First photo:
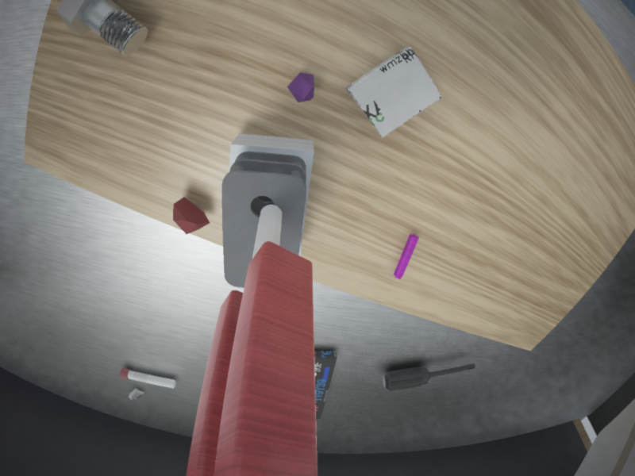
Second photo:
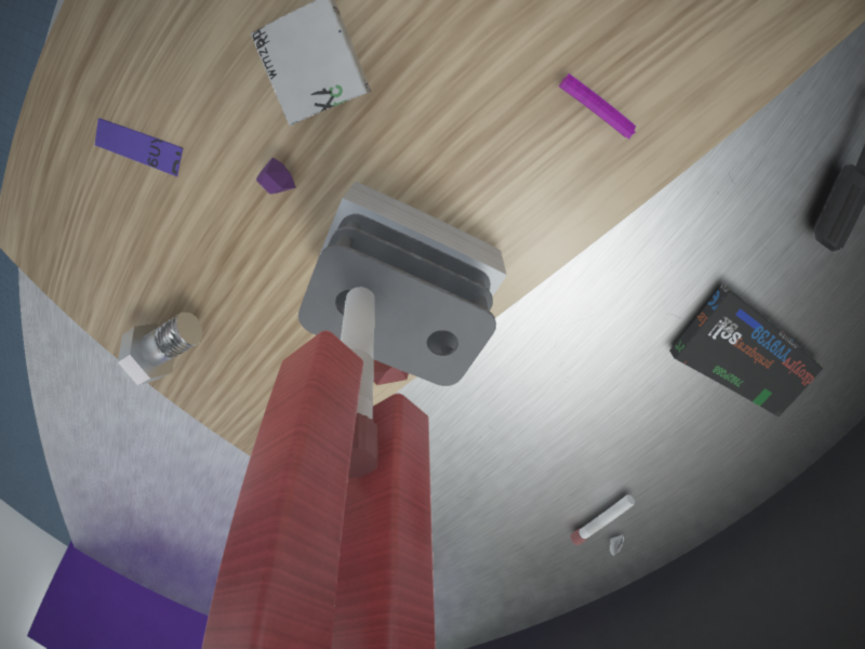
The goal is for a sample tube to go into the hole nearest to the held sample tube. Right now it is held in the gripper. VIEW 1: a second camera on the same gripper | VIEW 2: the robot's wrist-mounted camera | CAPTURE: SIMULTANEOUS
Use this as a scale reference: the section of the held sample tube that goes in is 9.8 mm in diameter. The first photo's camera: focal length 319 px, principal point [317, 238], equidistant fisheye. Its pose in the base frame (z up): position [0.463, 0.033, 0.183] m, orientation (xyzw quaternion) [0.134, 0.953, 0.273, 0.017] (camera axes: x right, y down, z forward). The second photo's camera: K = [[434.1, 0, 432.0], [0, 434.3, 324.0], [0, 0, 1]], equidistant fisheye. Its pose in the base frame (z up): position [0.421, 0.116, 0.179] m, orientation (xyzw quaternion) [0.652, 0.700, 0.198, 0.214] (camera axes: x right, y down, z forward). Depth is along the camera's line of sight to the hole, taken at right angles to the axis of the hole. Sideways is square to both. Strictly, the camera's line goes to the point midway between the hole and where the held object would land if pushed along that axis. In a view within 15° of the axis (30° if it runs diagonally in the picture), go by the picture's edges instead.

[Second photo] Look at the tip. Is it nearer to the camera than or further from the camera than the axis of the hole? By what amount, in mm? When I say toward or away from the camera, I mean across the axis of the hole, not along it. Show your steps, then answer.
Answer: The second photo: tip at [360, 298], hole at [351, 304]
The first photo: tip at [271, 212], hole at [262, 207]
Let g be the gap along the axis, d the offset away from the second photo's camera, and s the offset to the right in the second photo
s ≈ 2.3 mm
In the second photo it looks -3.0 mm out along the axis: 0.55 g + 0.83 d - 0.01 s = -3.0
In the first photo it looks 4.5 mm across the axis (right is positive): -0.97 d + 0.23 s = 4.5
Solving: g = 0.8 mm, d = -4.1 mm
Answer: 4.1 mm nearer
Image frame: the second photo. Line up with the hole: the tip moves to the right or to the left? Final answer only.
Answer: left
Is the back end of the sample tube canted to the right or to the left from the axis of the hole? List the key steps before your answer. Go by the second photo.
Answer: Tip at [360, 298]
20 mm back along its center line: [357, 335]
If it were straight, that would be at [348, 332]
The difference has a component of 9.4 px to the right
At about 3.36 px/mm, that's 9.4 / 3.36 = 2.8 mm
Its back end leans asin(2.8 / 20) = 8° that way, so its tip points to the left
Answer: right
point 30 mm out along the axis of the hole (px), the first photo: [253, 243]
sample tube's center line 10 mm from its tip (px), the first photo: [269, 226]
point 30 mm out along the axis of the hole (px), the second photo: [330, 358]
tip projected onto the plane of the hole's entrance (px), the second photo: [361, 297]
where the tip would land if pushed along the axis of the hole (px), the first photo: [271, 212]
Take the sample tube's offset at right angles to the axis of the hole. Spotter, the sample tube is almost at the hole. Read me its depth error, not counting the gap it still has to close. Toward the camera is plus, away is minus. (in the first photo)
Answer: -1.5 mm
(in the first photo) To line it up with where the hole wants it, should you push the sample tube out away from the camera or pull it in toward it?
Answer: Pull in
